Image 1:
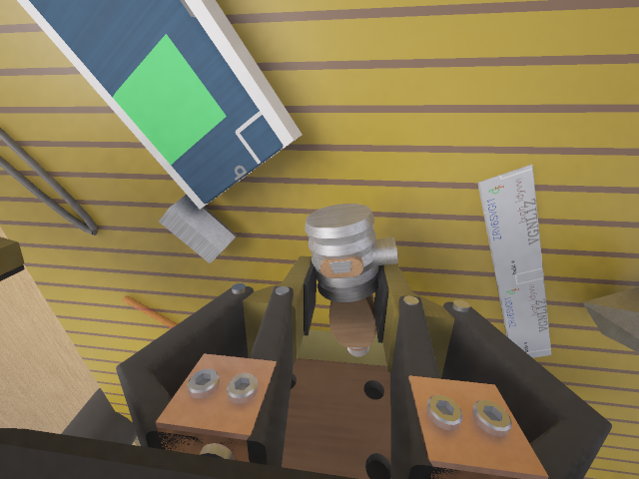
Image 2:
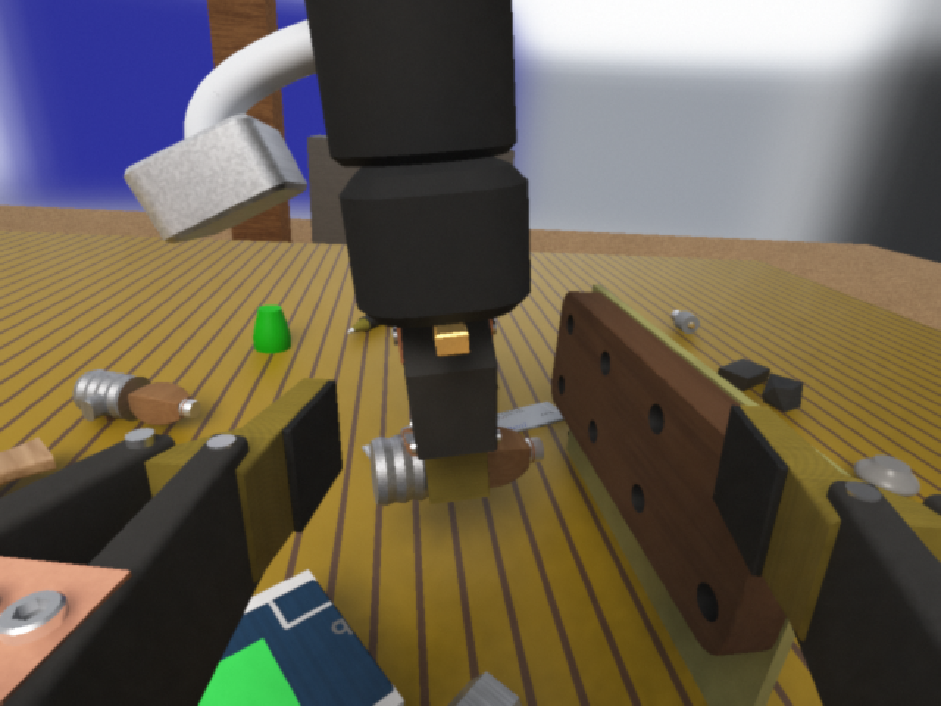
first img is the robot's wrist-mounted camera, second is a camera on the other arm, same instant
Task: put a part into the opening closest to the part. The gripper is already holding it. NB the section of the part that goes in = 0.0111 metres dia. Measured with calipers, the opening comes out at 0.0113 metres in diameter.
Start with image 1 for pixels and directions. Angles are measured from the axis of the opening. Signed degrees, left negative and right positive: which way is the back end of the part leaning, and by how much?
-8.6°

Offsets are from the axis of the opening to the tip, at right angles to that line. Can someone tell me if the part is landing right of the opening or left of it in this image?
It's landing left of it.

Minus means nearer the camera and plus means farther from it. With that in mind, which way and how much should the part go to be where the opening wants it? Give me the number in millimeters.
-1.7 mm

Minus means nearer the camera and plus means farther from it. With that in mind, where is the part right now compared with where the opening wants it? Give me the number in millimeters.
+1.7 mm

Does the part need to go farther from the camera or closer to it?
Closer to the camera, by 1.7 mm.
